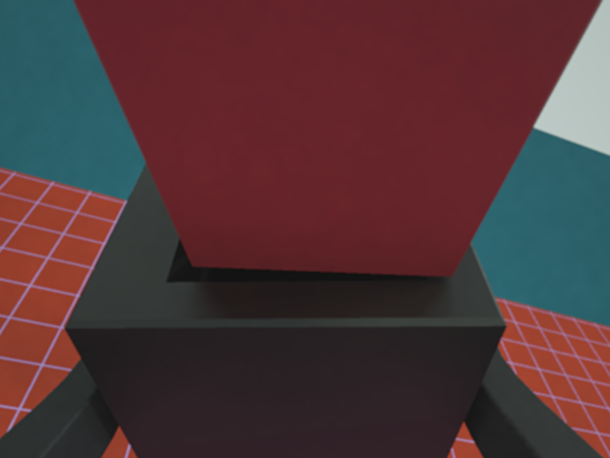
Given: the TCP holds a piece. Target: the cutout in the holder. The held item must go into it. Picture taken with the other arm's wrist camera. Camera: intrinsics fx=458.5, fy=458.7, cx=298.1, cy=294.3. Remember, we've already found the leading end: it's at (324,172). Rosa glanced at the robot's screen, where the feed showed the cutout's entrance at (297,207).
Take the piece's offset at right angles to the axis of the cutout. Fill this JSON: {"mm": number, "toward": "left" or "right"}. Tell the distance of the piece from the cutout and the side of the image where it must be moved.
{"mm": 4.8, "toward": "left"}
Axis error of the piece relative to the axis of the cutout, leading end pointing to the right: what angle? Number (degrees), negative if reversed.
0
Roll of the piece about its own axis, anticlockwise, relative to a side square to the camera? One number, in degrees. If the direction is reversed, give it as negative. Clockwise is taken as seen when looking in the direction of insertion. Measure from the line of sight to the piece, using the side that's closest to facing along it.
0
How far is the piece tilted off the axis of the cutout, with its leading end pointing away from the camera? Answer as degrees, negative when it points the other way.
18
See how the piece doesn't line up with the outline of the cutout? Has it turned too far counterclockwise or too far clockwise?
clockwise
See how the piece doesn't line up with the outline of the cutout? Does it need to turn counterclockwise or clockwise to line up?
counterclockwise
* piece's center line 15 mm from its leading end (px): (327,97)
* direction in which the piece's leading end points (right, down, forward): [0.03, 0.46, 0.89]
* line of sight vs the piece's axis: 42°
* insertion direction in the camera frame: [0.02, 0.71, 0.70]
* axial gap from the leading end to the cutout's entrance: 7.0 mm
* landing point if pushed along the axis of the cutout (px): (323,207)
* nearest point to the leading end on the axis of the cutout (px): (296,172)
